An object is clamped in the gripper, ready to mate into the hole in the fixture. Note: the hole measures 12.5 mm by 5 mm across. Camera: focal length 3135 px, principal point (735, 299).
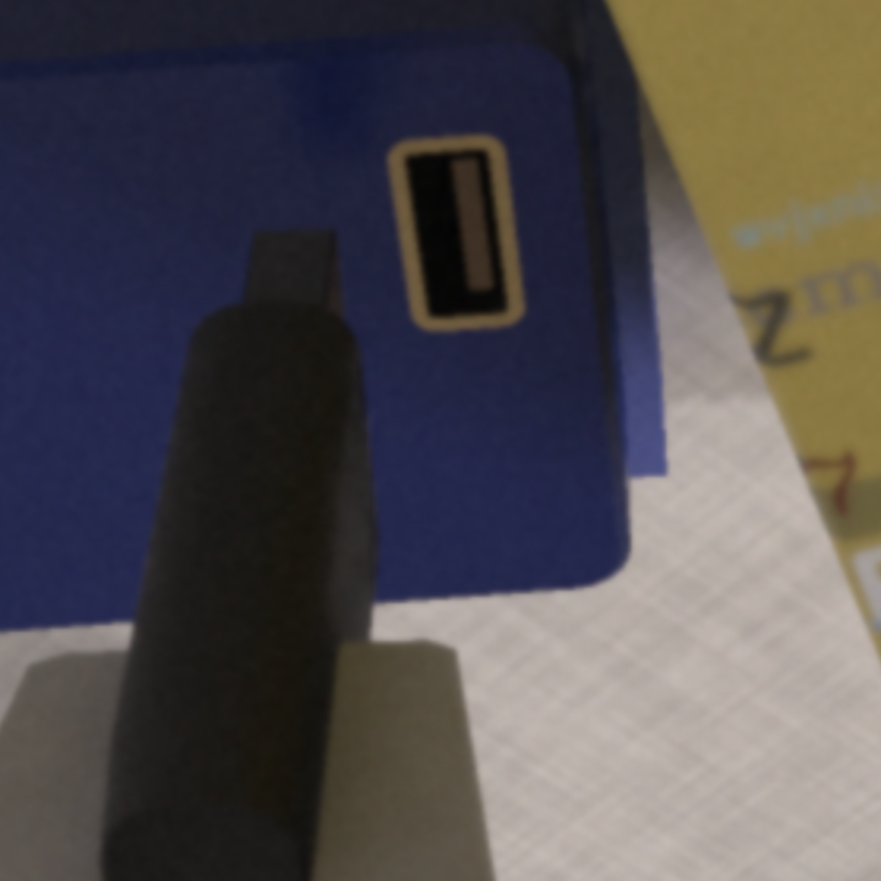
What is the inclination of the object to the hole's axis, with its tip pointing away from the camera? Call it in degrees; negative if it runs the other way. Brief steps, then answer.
If it were straight, the object would be seen about 40° from end-on
It's seen about 34° from end-on
Its tail end leans 40 - 34 = 6° toward the camera, so its tip points away from the camera
So: 6
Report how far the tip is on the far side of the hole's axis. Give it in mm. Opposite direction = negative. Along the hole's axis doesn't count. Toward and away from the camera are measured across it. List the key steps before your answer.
Tip at (304, 319), hole at (457, 235)
Gap along the axis ≈ 11.5 mm
Pushed straight in, it lands at (315, 193)
Its miss has a component of 32.9 px toward the camera
Scale that way ≈ 13.56 px/mm
Offset = 32.9 / 13.56 = 2.4 mm
So: -2.4
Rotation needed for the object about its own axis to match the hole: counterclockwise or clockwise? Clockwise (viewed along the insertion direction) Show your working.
Across its tip, its midline runs from (263, 320) to (345, 318)
Matched to the hole, that would run from (263, 322) to (345, 316)
So it's rolled about 2° clockwise
So: Counterclockwise
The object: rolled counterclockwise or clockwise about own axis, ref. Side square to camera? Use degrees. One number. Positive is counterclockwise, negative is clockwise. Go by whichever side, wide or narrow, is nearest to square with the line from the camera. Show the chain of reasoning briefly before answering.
Across its tip, its midline runs from (263, 320) to (345, 318)
Square to the camera, that would run from (263, 313) to (345, 325)
So it's rolled about 12° counterclockwise
So: 12
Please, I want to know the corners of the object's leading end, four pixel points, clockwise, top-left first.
(252, 228), (336, 225), (354, 407), (274, 409)
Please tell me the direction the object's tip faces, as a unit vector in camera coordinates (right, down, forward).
[-0.04, -0.55, 0.84]
